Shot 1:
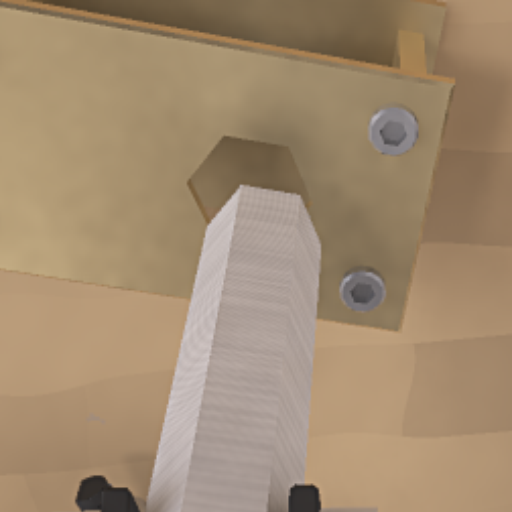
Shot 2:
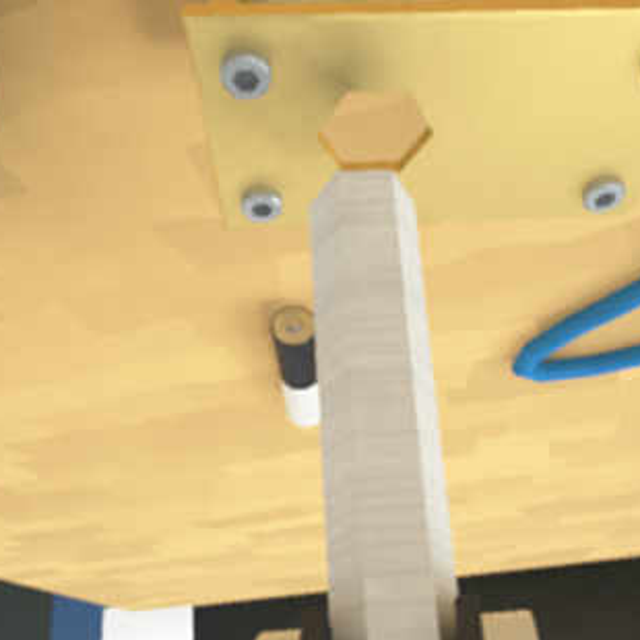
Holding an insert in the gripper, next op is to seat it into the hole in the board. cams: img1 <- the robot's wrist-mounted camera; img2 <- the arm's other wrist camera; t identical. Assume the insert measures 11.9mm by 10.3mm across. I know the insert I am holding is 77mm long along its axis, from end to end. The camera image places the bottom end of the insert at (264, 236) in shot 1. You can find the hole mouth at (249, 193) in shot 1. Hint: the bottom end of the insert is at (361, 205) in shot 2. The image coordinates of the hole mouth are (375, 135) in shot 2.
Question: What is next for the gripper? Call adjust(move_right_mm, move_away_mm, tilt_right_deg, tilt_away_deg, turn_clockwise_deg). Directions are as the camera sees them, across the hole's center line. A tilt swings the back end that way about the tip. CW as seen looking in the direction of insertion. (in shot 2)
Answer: adjust(2.2, 0.0, 0, 0, 0)
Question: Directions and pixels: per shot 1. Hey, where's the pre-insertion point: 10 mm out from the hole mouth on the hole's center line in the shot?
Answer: (242, 236)
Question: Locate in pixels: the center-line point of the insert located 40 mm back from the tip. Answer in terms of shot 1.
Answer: (230, 471)
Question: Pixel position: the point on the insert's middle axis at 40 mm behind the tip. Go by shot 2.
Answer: (389, 553)
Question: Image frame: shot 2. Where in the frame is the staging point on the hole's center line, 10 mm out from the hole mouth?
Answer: (381, 205)
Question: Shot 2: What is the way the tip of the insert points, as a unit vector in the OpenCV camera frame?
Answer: [-0.06, -0.94, 0.32]
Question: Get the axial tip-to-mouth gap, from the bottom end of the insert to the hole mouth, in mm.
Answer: 9.7 mm
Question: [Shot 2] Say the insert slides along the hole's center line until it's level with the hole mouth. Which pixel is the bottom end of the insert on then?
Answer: (356, 137)
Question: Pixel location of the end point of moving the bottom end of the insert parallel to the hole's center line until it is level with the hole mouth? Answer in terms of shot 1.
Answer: (270, 194)
